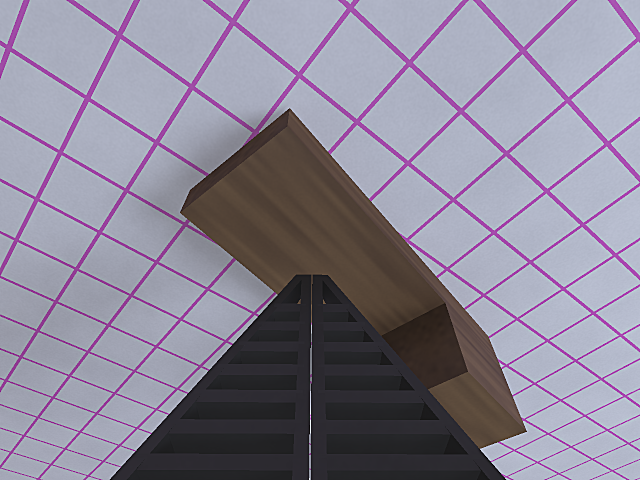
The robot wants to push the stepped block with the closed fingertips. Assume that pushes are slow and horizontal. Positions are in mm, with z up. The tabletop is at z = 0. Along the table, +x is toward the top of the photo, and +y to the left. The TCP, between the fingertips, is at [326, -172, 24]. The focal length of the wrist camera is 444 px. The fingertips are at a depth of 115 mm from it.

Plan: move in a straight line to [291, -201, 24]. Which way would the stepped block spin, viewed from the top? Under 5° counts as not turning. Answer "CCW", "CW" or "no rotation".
no rotation
